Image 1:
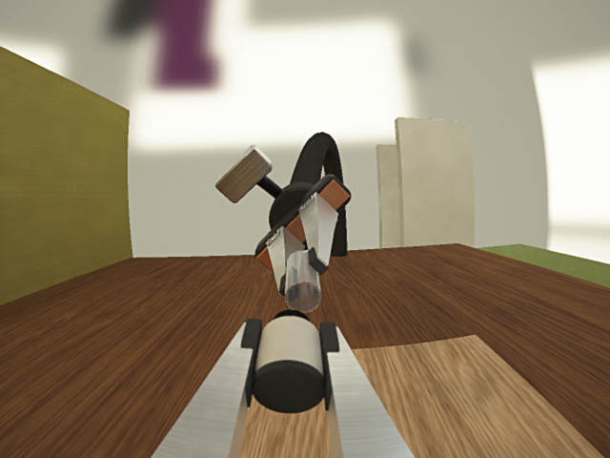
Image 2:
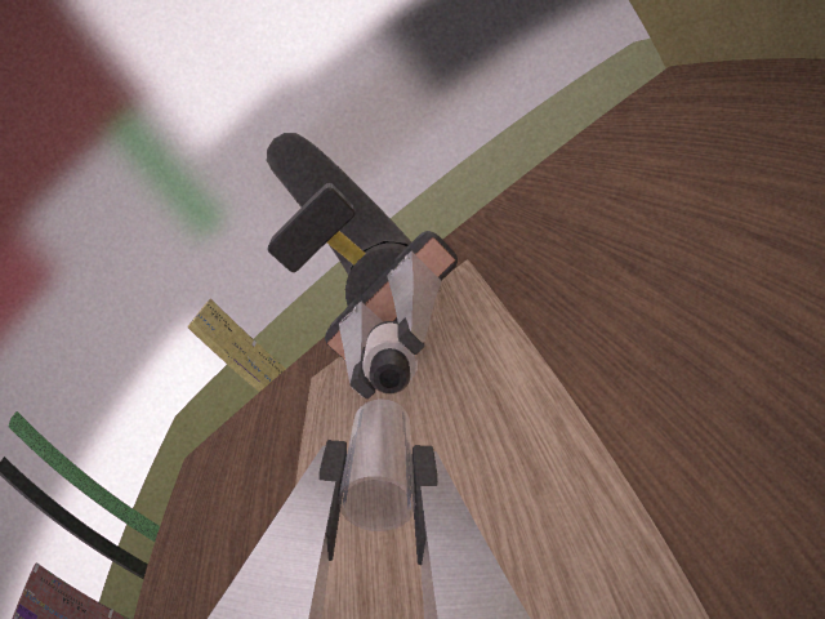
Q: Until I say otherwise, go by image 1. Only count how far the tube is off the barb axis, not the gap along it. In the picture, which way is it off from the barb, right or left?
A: right
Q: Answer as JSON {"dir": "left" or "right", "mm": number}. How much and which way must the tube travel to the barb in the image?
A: {"dir": "left", "mm": 6}
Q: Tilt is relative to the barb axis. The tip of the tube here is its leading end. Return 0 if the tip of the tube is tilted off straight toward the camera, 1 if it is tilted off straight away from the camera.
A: 1
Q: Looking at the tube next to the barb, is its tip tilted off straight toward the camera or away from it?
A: Its tip is tilted off away from the camera.
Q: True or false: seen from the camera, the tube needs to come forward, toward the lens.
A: True
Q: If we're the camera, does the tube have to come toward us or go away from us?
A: toward us
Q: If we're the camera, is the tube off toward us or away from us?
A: away from us
